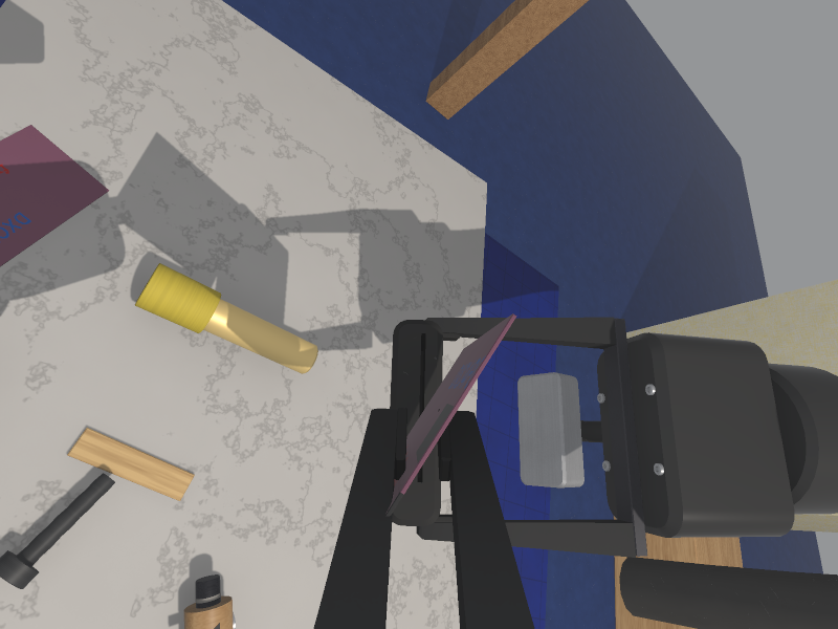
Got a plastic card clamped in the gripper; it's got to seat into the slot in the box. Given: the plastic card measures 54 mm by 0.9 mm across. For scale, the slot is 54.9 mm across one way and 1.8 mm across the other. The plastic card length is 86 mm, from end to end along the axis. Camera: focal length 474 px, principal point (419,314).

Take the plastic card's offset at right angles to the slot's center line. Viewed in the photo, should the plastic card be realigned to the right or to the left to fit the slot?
Left
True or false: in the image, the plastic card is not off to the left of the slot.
True
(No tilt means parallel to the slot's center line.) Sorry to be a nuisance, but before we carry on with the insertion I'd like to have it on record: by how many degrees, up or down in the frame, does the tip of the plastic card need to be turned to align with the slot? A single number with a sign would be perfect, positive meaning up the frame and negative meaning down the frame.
-7°
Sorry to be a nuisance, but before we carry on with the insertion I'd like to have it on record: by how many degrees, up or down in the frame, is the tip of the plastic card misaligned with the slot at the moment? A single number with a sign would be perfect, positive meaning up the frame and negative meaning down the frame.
+7°
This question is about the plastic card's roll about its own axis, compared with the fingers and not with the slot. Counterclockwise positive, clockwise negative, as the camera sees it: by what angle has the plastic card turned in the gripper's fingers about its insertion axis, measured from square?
-32°
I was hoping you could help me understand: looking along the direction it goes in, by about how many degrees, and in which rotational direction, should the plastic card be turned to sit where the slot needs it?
32° counterclockwise
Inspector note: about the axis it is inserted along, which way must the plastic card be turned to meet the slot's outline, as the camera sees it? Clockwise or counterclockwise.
counterclockwise
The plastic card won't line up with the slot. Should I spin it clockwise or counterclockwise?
Spin it 32° counterclockwise.
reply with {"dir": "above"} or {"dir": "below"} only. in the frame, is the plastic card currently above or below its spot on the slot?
{"dir": "below"}
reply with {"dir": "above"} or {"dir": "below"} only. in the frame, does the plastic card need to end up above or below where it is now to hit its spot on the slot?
{"dir": "above"}
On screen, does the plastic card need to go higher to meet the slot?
Yes
